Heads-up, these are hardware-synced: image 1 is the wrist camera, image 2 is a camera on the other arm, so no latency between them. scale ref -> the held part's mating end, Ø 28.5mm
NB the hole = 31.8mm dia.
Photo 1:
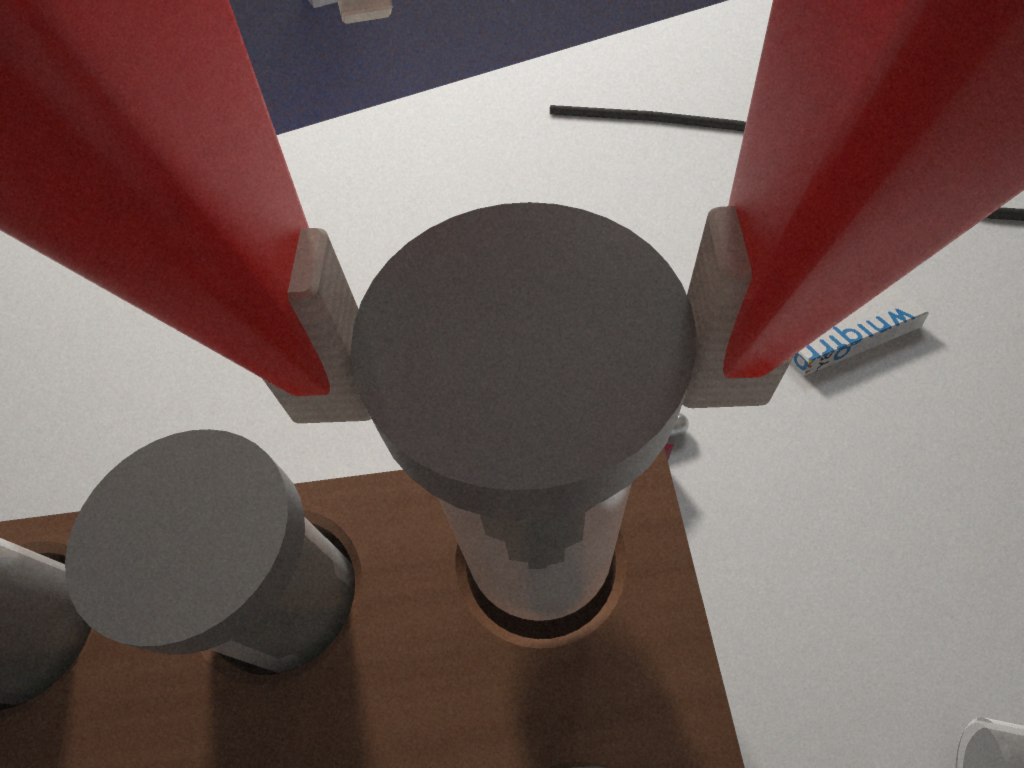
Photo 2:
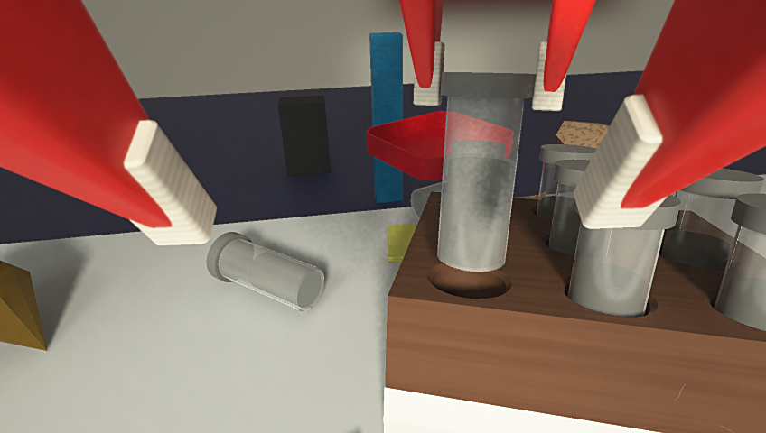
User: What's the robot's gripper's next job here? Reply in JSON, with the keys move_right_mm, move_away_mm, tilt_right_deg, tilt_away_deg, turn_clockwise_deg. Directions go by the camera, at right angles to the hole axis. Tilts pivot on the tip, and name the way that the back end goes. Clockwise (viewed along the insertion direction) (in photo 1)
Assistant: {"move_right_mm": 0.0, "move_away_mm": 0.3, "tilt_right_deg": 0, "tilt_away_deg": 0, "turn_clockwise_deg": 0}
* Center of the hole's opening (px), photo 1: (540, 557)
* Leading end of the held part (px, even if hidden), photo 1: (539, 546)
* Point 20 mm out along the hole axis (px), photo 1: (537, 527)
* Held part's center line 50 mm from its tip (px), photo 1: (530, 437)
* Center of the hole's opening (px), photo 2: (468, 278)
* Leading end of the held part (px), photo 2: (470, 259)
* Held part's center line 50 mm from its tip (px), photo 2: (481, 141)
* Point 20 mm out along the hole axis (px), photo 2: (472, 235)
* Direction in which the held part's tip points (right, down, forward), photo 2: [-0.02, 0.95, 0.31]
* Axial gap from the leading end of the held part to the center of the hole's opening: 9 mm
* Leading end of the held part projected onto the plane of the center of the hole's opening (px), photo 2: (468, 278)
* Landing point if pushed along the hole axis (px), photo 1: (540, 558)
